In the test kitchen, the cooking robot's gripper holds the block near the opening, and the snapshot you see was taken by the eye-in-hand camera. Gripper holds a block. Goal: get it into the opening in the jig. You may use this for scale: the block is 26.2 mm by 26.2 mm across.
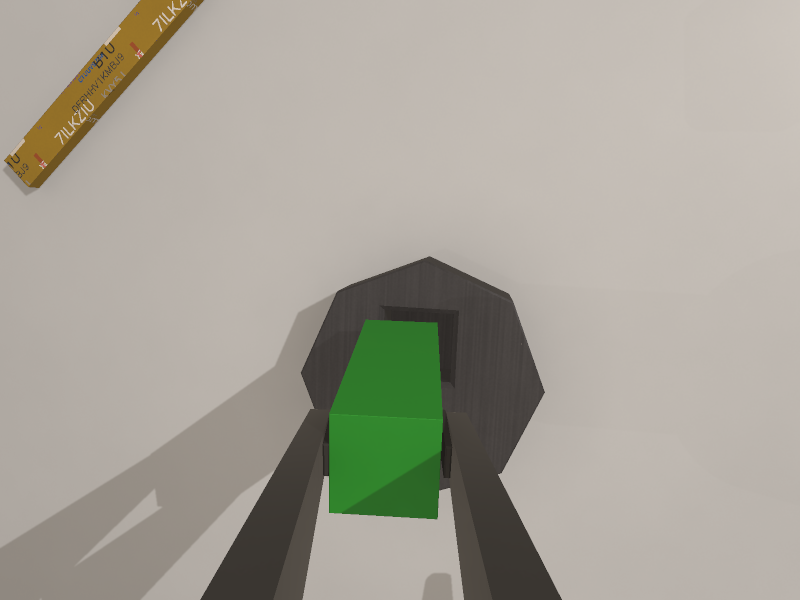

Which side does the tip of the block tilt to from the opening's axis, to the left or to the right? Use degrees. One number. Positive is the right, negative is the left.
-4.6

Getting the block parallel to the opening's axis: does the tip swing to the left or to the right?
Right

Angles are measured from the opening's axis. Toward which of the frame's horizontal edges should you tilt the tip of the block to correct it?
Toward the bottom edge

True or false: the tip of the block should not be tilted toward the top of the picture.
True

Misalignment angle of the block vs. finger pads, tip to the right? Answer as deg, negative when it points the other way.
3.5

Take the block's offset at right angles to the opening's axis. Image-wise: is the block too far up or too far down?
Too far down
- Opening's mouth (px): x=416, y=347
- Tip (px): x=400, y=354
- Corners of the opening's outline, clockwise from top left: x=383, y=310, x=453, y=315, x=450, y=383, x=381, y=378
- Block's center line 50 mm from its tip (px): x=391, y=418
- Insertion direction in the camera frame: [0.13, -0.12, 0.98]
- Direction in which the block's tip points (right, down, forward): [0.05, -0.23, 0.97]

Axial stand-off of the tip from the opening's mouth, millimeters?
Can't tell exactly when looking along the axis: probably 0 to 16 mm. A side view would settle it.
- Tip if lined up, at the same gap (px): x=414, y=353
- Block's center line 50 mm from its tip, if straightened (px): x=376, y=398
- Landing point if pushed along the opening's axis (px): x=403, y=348
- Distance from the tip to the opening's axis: 5.2 mm
